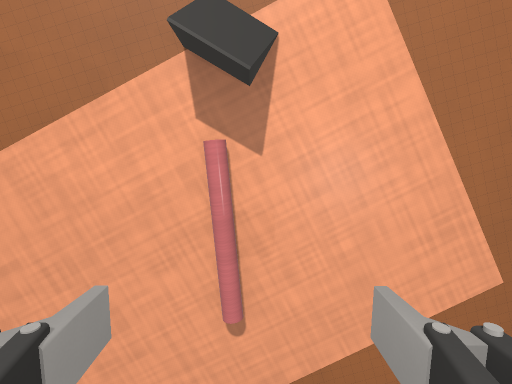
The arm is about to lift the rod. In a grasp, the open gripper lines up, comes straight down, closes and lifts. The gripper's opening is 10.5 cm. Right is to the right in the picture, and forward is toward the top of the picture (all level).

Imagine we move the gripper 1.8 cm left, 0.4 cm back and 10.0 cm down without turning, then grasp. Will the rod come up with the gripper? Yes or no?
No

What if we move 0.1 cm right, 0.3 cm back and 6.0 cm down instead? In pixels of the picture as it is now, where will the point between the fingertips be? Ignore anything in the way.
[246, 261]

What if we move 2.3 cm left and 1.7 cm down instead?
[193, 291]

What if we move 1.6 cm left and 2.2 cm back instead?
[203, 362]
